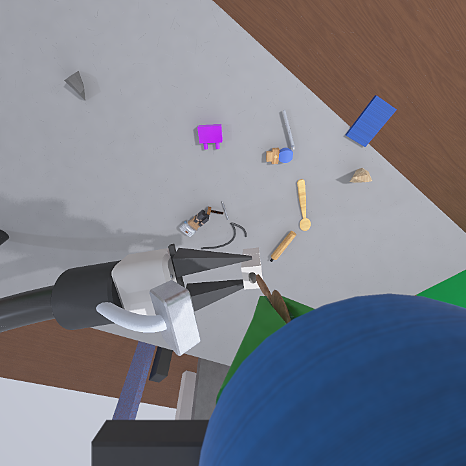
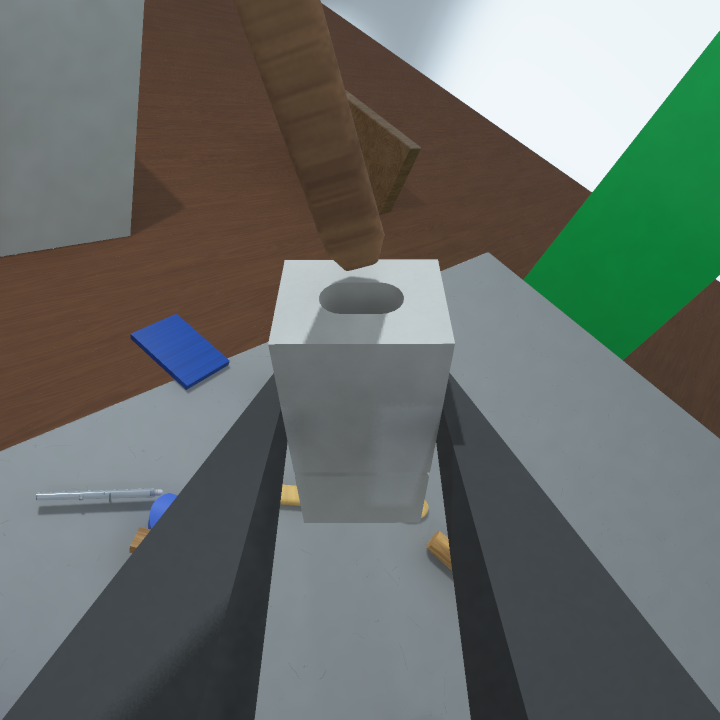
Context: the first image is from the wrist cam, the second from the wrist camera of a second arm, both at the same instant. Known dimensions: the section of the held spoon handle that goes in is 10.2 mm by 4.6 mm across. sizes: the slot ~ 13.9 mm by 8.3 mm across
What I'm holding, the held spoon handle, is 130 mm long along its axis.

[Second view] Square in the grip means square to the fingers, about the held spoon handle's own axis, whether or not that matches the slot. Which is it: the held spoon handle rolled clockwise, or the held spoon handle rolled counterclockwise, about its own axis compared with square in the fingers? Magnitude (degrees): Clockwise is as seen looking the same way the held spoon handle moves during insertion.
Counterclockwise, 8°
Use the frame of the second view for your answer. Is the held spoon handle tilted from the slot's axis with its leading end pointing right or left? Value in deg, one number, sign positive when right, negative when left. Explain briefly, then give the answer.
Leading end at (361, 264)
30 mm back along its center line: (296, 62)
If it were straight, that would be at (360, 57)
The difference has a component of 65.5 px left
At about 7.9 px/mm, that's 65.5 / 7.9 = 8.3 mm
Its rear end leans asin(8.3 / 30) = 16° that way, so its leading end points right
So: 16
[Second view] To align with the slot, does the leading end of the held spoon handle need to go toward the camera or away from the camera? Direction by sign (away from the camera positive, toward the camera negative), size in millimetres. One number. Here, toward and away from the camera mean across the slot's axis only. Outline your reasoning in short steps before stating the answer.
The second view: leading end at (361, 264), slot at (361, 297)
The first view: leading end at (257, 278), slot at (252, 277)
Let g be the gap along the axis, d the offset away from the second view's camera, and s the offset to the right in the second view
s ≈ 0.0 mm
In the second view it looks 5.6 mm out along the axis: 0.79 g + 0.62 d = 5.6
In the first view it looks 5.9 mm across the axis (right is positive): 0.99 d + 0.11 s = 5.9
Solving: g = 2.4 mm, d = 6.0 mm
So: -6.0
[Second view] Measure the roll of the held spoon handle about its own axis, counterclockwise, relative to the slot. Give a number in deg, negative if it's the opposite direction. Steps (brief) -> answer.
Across its leading end, its midline runs from (343, 268) to (378, 259)
Matched to the slot, that would run from (343, 268) to (378, 259)
So it's rolled about 0°
So: 0
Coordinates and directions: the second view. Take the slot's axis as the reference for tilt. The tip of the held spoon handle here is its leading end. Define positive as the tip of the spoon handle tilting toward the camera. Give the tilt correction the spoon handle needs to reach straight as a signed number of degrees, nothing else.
-7
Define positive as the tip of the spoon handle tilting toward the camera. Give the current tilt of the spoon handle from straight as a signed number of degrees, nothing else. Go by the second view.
7
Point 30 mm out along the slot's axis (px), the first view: (252, 292)
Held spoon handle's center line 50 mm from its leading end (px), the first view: (264, 289)
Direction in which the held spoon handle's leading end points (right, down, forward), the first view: [0.00, 0.00, 1.00]
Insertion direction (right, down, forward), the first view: [0.08, -0.29, 0.95]
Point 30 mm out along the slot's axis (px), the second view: (360, 95)
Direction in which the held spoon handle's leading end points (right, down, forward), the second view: [0.28, 0.75, 0.60]
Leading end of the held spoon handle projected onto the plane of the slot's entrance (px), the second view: (361, 276)
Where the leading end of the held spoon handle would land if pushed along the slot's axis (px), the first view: (257, 277)
